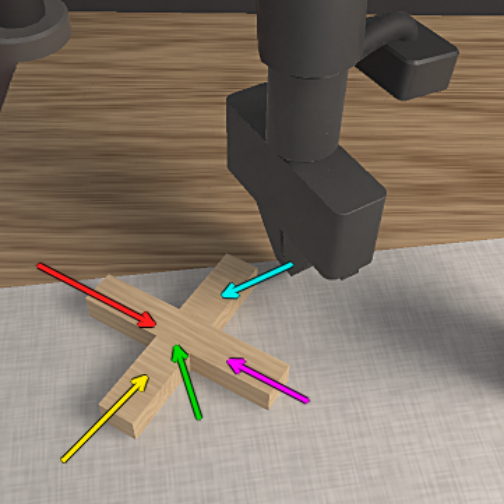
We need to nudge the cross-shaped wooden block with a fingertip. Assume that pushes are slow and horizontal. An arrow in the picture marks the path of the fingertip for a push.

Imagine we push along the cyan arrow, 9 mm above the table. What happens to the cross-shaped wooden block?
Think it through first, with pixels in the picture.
The push goes from (290, 264) to (224, 295).
In the picture, it goes mostly left.
The center of mass is at (184, 339).
The push's line passes above the center of mass.
Pushing left, above the center of mass, turns it counterclockwise.
Answer: It slides, and turns counterclockwise by about 10° (seen from above).
